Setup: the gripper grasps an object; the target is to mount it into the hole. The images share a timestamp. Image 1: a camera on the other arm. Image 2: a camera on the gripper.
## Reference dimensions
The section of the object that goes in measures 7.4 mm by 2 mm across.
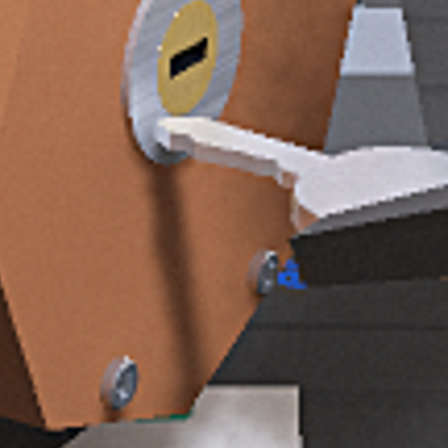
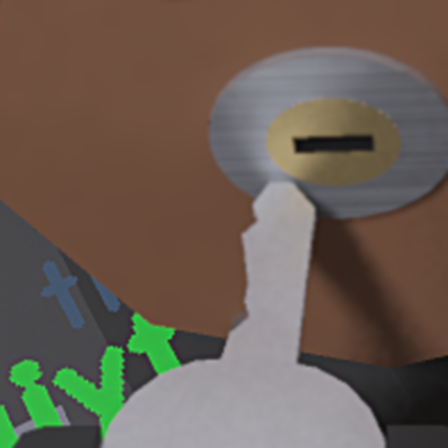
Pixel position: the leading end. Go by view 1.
(161, 127)
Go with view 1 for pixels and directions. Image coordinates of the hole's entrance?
(188, 57)
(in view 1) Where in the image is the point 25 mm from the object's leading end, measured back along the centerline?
(351, 186)
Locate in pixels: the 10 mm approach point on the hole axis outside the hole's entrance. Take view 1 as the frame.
(264, 74)
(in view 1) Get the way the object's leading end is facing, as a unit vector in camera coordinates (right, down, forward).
[-0.88, -0.19, 0.44]
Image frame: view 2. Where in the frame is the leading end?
(281, 187)
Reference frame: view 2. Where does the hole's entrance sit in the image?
(333, 143)
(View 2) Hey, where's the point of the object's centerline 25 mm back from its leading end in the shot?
(252, 406)
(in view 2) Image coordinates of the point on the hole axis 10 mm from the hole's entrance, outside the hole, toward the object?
(331, 225)
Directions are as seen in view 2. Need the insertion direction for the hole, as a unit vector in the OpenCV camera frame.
[0.00, -0.83, 0.55]
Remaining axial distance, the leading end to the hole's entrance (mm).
0 mm
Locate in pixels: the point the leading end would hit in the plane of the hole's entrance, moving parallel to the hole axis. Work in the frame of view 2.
(282, 185)
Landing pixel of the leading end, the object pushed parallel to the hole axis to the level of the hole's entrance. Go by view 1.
(159, 127)
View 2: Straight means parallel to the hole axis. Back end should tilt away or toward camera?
toward
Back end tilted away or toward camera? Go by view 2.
away
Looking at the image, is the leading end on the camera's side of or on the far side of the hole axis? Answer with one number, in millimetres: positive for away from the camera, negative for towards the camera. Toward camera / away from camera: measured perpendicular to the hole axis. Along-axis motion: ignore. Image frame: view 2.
+7
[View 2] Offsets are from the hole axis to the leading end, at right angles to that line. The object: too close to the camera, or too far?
Too far
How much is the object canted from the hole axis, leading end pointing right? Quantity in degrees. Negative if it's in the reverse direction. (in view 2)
+3.5
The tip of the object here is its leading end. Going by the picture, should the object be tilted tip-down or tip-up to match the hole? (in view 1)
tip-down
